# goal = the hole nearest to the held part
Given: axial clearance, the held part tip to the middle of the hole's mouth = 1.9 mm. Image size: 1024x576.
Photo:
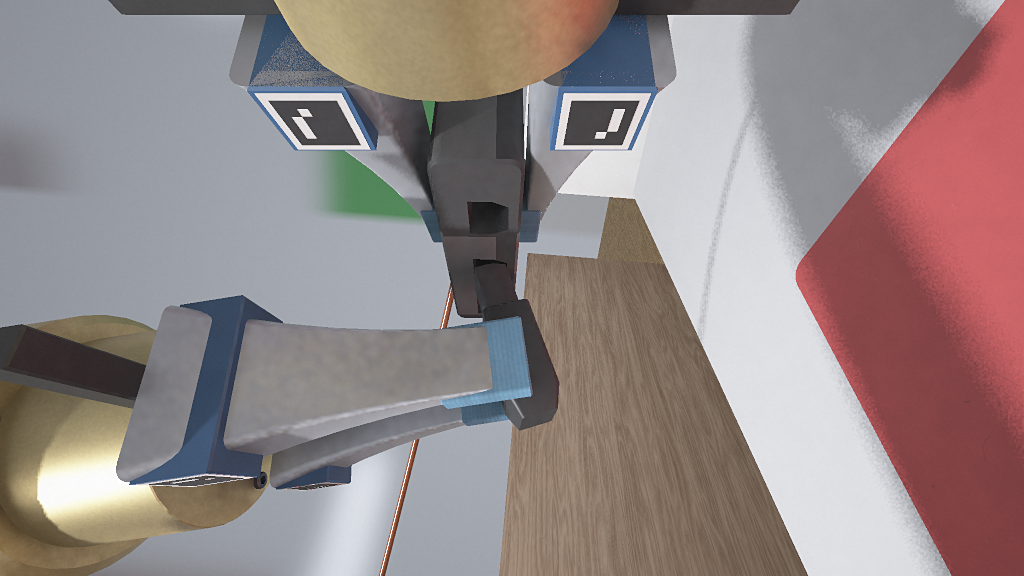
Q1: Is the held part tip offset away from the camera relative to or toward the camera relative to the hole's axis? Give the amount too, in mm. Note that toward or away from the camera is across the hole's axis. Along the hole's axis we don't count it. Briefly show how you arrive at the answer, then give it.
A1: Leading end at (489, 275), hole at (490, 270)
Gap along the axis ≈ 1.9 mm
Pushed straight in, it lands at (489, 270)
Its miss has a component of 0.1 px toward the camera
Scale that way ≈ 1.48 px/mm
Offset = 0.1 / 1.48 = 0.1 mm
Answer: toward, 0.1 mm
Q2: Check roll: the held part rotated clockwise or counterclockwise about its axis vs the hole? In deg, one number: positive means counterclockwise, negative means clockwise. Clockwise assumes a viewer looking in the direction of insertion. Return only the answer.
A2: -3
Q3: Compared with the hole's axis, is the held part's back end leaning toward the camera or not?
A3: yes
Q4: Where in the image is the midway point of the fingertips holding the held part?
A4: (529, 370)
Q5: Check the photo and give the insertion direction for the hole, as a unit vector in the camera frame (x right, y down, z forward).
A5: [-0.01, -0.88, 0.47]
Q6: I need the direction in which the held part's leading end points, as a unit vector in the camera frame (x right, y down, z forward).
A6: [-0.29, -0.81, 0.51]
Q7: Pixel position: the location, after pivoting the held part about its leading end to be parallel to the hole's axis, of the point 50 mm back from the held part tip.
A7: (486, 427)
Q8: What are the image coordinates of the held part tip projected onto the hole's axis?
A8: (490, 275)
